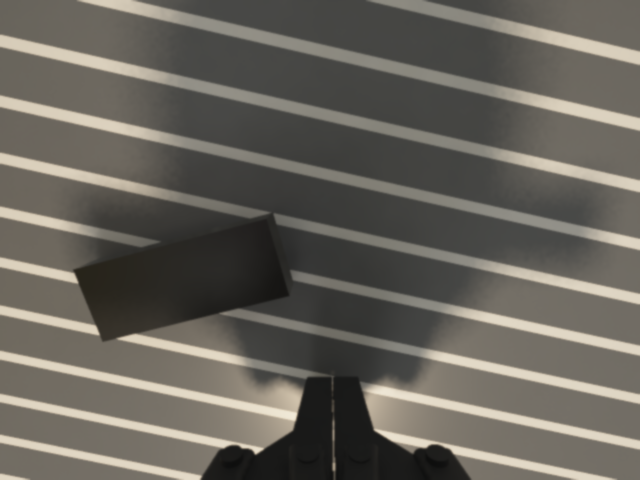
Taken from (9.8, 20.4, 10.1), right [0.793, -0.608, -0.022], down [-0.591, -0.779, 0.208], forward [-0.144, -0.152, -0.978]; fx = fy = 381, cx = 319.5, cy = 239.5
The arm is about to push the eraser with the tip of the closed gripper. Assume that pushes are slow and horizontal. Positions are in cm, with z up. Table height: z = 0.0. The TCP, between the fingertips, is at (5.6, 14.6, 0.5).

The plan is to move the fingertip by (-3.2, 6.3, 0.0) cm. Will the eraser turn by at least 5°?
Yes

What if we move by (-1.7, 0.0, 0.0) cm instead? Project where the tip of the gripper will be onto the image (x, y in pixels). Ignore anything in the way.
(285, 444)
